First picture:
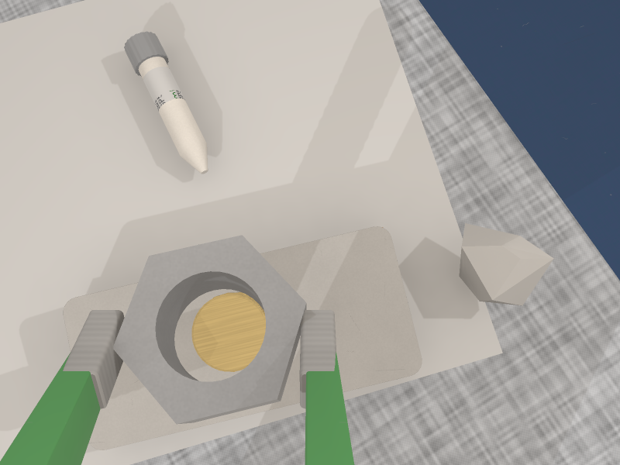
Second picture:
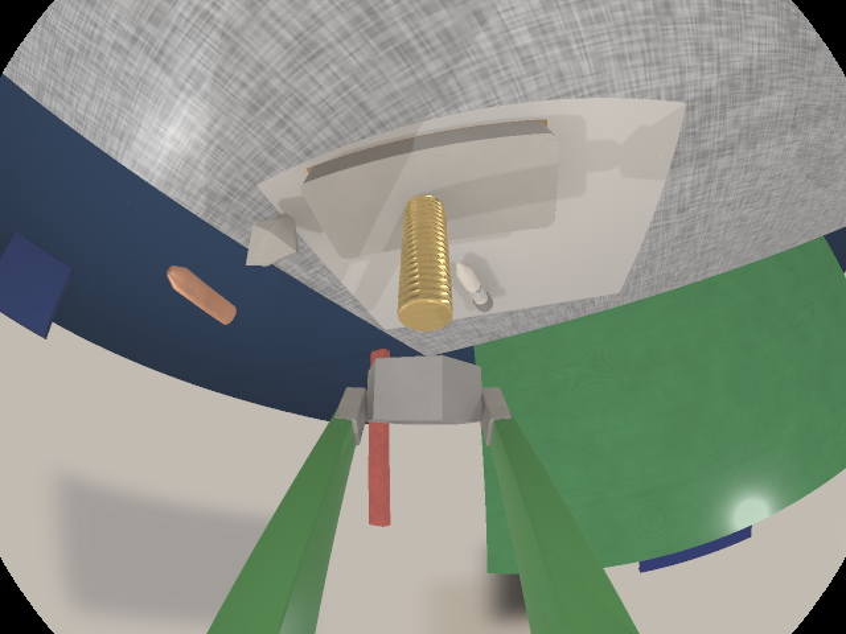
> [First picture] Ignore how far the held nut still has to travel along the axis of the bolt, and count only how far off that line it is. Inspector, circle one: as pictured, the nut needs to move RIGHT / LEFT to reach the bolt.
Left

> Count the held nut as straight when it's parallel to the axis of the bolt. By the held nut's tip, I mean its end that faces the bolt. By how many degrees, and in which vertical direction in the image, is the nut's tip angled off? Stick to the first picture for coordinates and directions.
12° down

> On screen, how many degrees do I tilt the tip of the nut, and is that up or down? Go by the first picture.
12°, up

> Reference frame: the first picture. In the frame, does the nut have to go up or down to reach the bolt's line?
It has to go down in the frame.
